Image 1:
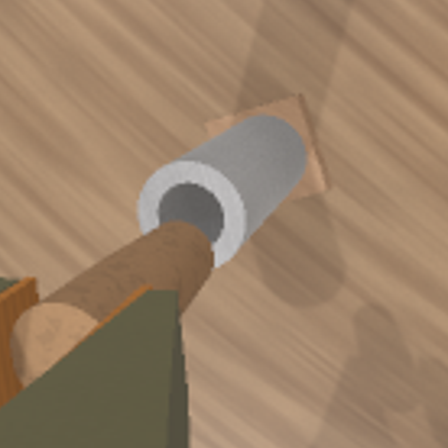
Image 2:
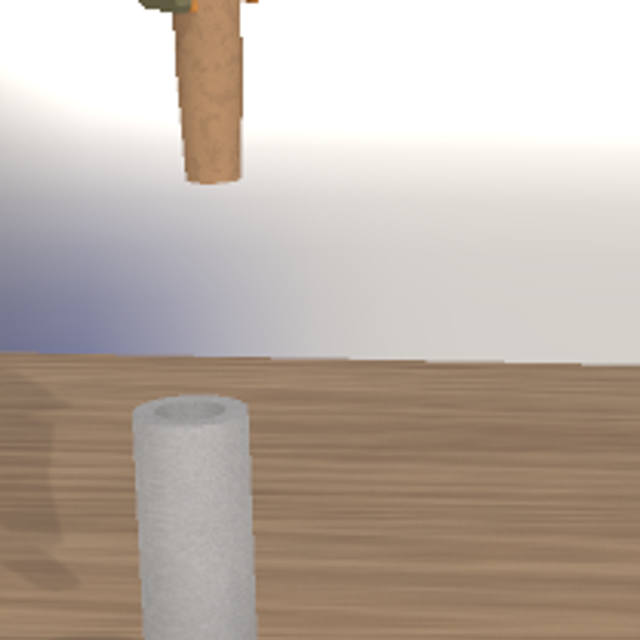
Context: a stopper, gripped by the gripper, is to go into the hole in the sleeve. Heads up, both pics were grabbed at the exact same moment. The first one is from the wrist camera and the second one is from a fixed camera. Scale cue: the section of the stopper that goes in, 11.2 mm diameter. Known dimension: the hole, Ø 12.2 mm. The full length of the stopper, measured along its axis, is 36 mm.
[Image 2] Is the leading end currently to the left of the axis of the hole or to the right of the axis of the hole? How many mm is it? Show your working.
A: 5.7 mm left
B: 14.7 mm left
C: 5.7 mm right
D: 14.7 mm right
Leading end at (213, 178), hole at (190, 410)
Gap along the axis ≈ 37.3 mm
Pushed straight in, it lands at (222, 393)
Its miss has a component of 33.4 px to the right
Scale that way ≈ 5.84 px/mm
Offset = 33.4 / 5.84 = 5.7 mm
=> C

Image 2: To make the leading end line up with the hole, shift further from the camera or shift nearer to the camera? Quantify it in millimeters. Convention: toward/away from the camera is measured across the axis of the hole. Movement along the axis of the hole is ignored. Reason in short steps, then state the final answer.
Image 2: leading end at (213, 178), hole at (190, 410)
Image 1: leading end at (180, 255), hole at (190, 217)
Let g be the gap along the axis, d the offset away from image 2's camera, and s the offset to the right in image 2
s ≈ 5.7 mm
In image 2 it looks 38.7 mm out along the axis: 0.96 g + 0.26 d = 38.7
In image 1 it looks 4.3 mm out along the axis: 0.39 g - 0.89 d - 0.23 s = 4.3
Solving: g = 37.6 mm, d = 10.2 mm
=> 10.2 mm nearer

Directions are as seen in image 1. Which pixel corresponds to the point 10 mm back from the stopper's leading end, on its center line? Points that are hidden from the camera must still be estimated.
(154, 278)

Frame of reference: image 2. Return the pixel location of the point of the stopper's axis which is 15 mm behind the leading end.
(210, 88)

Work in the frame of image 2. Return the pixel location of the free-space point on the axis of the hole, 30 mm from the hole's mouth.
(182, 235)

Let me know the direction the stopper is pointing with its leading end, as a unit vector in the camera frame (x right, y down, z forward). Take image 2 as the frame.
[0.04, 0.93, 0.36]

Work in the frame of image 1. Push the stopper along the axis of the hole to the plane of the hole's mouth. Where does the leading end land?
(248, 192)
